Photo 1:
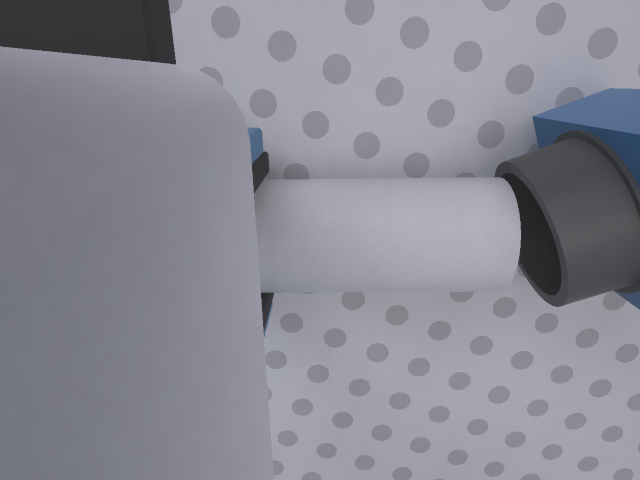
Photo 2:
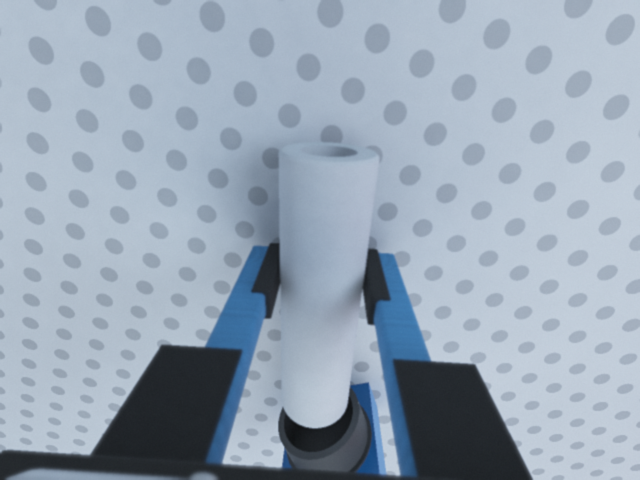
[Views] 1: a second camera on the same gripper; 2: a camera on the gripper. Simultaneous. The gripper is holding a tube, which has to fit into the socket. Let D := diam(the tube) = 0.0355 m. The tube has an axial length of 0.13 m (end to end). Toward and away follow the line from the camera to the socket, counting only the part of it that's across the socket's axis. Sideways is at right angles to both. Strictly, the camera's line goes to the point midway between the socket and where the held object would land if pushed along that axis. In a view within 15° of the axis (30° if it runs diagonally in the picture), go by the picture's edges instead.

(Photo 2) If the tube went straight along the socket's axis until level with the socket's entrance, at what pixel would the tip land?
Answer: (318, 403)

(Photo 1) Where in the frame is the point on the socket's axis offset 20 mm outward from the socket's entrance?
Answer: (460, 255)

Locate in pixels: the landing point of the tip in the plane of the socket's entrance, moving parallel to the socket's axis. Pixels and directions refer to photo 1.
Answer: (518, 227)

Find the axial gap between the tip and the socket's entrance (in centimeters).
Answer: 0.7 cm

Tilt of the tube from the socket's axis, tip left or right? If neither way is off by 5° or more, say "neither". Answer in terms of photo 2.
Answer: Left

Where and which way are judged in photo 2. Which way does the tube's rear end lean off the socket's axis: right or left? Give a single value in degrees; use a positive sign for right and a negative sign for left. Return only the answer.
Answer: 18.0

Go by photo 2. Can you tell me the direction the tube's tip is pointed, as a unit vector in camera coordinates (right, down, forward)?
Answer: [-0.05, 0.89, 0.45]

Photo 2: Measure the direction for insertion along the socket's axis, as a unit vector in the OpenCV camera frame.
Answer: [0.29, 0.85, 0.43]

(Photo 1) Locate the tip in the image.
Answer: (496, 234)

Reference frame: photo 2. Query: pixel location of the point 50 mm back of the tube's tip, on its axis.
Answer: (319, 324)

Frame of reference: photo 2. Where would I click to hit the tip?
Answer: (314, 395)

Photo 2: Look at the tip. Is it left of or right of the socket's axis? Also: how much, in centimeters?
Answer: Right, 0.3 cm

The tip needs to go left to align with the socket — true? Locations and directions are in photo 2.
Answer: Yes

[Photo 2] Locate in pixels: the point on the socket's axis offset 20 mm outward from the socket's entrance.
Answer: (306, 389)

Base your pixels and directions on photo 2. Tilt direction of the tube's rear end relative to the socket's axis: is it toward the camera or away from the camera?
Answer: Toward

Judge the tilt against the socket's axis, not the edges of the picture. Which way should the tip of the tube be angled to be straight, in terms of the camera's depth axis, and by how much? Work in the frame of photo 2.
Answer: Toward the camera, 8.2°

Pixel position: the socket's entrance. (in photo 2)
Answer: (317, 413)

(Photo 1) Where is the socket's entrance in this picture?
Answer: (526, 233)

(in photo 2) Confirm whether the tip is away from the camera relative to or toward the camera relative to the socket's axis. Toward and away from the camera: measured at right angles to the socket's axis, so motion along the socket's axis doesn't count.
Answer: Away

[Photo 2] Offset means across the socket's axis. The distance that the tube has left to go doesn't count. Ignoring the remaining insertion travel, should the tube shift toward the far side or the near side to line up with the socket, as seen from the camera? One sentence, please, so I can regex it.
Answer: It should shift toward the near side.

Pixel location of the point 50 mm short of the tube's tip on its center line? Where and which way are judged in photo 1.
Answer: (336, 235)
